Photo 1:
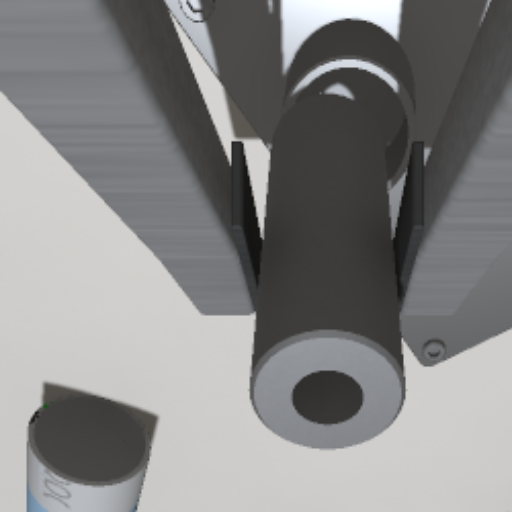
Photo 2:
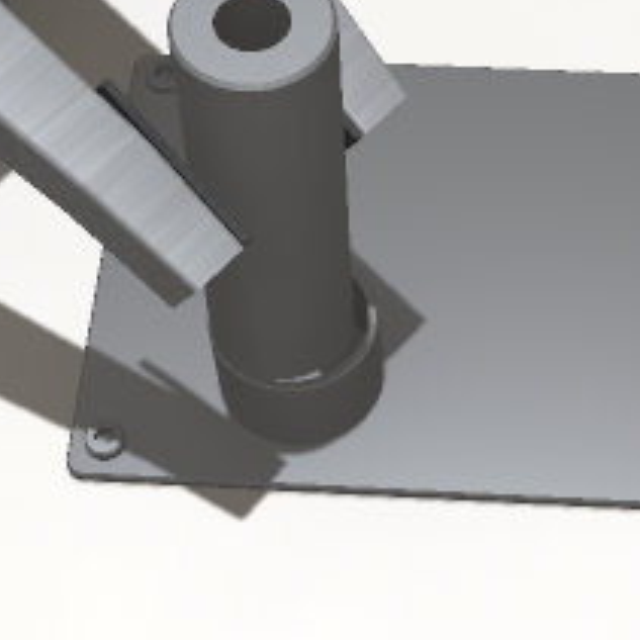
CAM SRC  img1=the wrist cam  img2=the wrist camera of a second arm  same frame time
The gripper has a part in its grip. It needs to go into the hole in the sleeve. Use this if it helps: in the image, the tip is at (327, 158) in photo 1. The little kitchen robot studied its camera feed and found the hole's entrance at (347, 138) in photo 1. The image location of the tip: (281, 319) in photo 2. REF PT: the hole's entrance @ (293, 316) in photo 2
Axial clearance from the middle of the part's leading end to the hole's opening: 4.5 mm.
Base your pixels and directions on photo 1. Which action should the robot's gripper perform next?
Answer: Swing the part's tail end 2.5 degrees to the left, pivoting on its tip. Shift the part 3.3 mm to the right and 1.5 mm toward the viewer. Then push it straight in.
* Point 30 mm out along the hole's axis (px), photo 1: (342, 236)
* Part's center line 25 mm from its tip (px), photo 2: (270, 206)
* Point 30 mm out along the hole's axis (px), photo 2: (274, 187)
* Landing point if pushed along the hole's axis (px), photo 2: (284, 337)
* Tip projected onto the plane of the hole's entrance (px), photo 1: (328, 145)
